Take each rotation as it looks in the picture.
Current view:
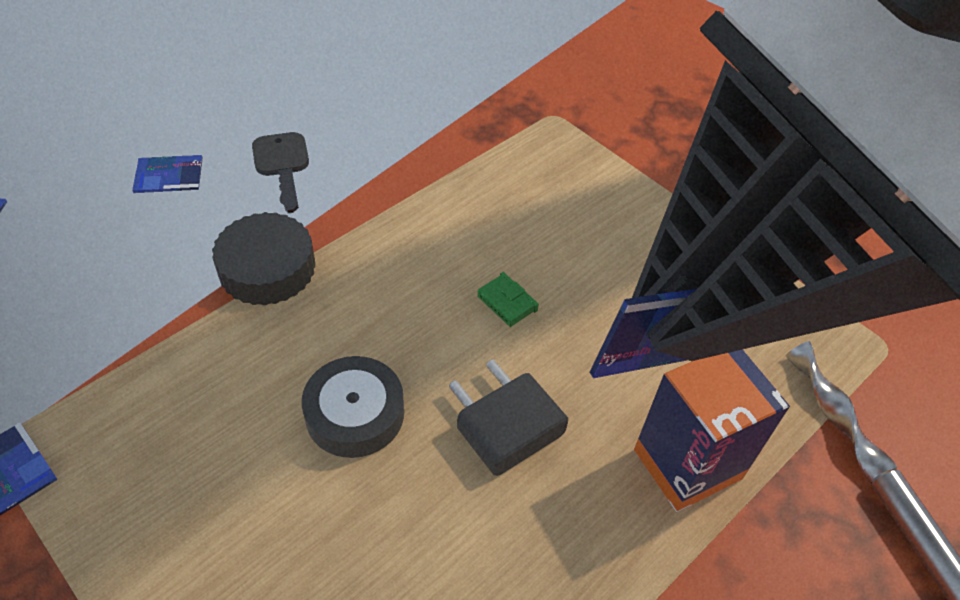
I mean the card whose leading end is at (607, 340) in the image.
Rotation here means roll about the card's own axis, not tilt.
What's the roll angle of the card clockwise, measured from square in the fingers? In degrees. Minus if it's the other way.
-4
